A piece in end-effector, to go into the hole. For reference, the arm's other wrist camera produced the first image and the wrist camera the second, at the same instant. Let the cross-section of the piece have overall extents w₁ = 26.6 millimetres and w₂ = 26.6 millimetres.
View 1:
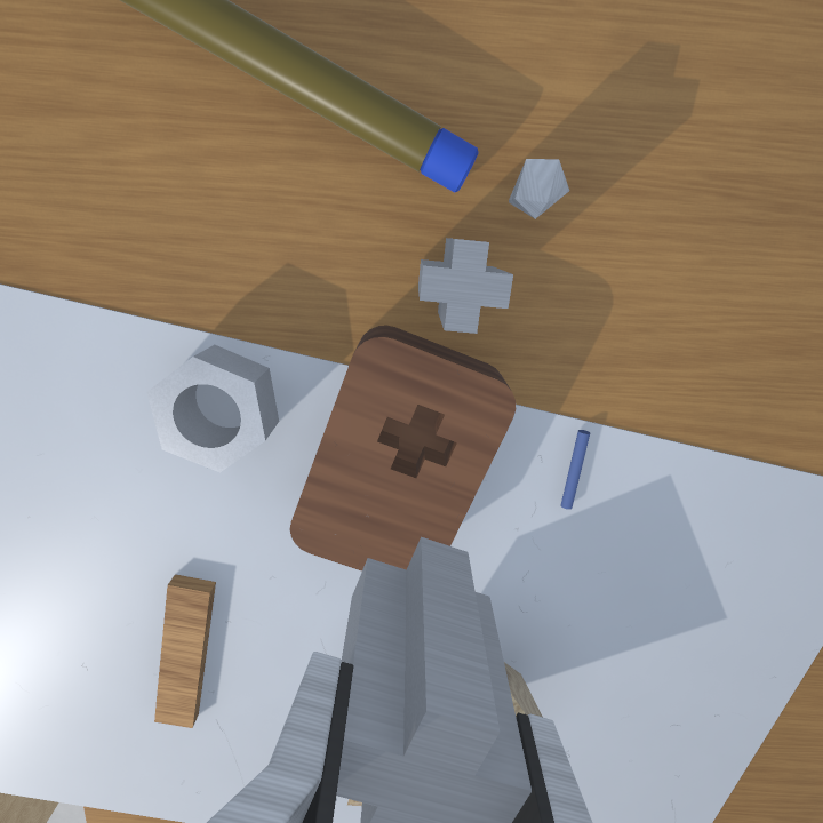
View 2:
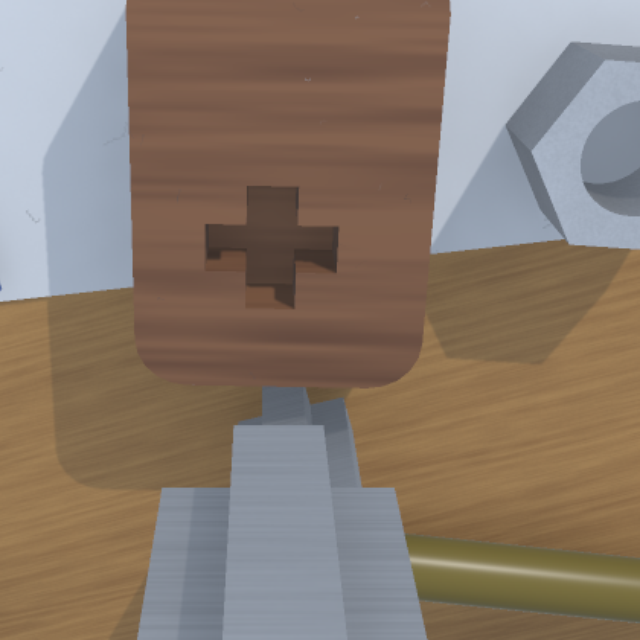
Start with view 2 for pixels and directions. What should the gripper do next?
It's lined up and straight, so guide it straight in.
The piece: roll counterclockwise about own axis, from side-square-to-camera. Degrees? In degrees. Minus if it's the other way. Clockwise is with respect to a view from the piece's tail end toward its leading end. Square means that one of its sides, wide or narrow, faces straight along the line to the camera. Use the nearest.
-1
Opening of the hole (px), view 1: [417, 442]
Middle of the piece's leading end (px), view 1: [420, 596]
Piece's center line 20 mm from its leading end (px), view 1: [422, 677]
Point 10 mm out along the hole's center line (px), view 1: [417, 453]
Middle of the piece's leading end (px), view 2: [278, 523]
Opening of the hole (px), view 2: [271, 249]
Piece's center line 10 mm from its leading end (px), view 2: [279, 588]
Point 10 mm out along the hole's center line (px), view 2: [271, 269]
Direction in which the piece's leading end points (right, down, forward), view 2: [0.00, -0.31, 0.95]
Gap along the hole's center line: 81.0 mm
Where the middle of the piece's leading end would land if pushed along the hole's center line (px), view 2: [271, 248]
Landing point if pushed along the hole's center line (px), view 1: [416, 442]
